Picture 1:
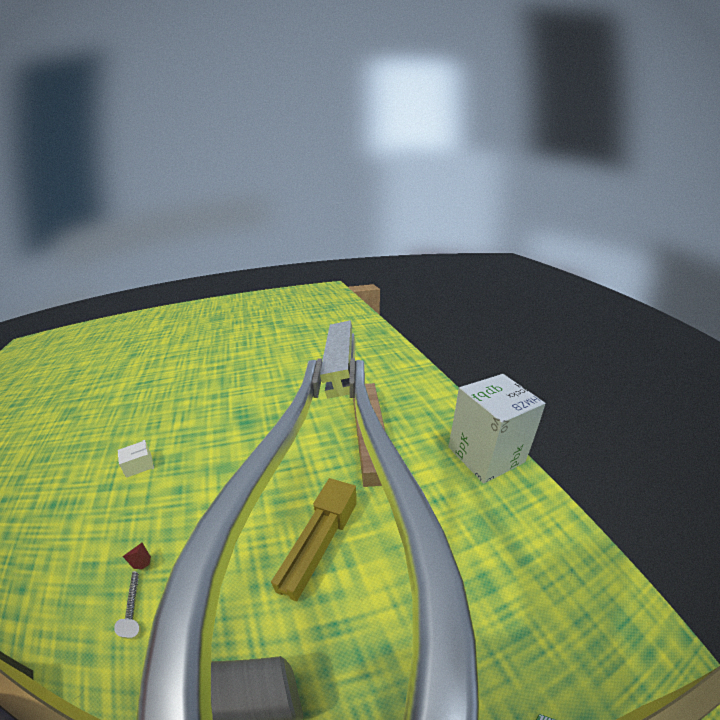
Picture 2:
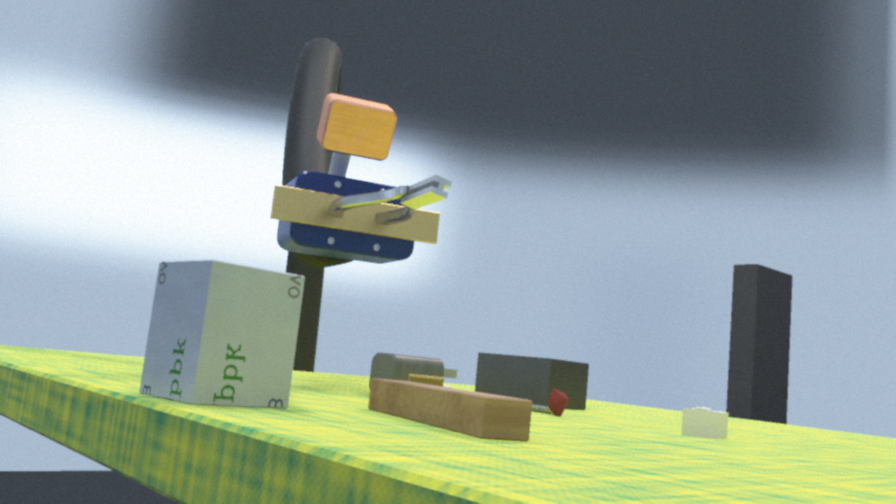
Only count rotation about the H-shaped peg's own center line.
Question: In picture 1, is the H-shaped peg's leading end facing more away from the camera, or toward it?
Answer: away
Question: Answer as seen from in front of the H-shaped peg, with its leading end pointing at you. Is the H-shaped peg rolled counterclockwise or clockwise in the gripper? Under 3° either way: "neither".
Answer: clockwise
